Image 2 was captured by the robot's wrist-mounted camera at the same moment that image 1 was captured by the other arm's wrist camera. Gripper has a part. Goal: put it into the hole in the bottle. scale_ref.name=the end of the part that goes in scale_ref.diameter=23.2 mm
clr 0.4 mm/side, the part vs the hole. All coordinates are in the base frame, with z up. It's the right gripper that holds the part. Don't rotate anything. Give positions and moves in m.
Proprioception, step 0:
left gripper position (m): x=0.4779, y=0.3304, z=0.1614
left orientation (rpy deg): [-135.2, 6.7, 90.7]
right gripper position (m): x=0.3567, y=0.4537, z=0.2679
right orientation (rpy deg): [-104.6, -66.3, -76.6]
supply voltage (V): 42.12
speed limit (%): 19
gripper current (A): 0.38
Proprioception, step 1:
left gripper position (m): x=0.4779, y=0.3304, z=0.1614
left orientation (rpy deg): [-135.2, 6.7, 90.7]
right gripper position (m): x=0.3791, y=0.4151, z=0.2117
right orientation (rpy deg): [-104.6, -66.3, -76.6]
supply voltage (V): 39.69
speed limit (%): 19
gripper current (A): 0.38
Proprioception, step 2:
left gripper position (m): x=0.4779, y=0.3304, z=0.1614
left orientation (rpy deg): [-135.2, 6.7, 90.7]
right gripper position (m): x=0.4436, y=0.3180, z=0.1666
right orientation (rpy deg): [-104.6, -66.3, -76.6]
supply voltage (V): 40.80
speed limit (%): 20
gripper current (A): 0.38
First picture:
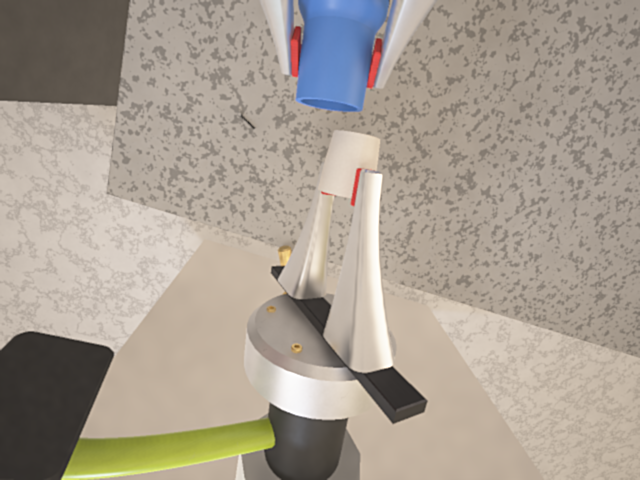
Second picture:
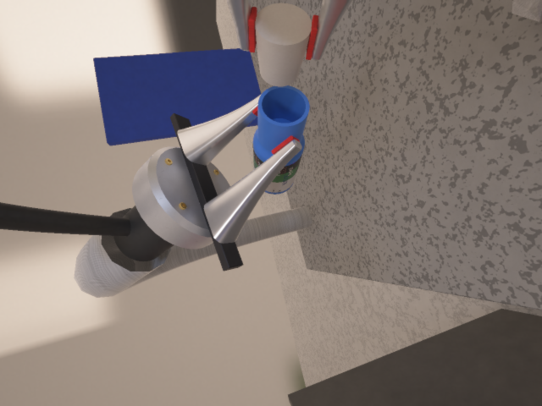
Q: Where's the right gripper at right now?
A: x=0.4436, y=0.3180, z=0.1666
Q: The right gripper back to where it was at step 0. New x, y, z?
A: x=0.3567, y=0.4537, z=0.2679
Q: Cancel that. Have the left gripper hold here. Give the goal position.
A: x=0.4779, y=0.3304, z=0.1614
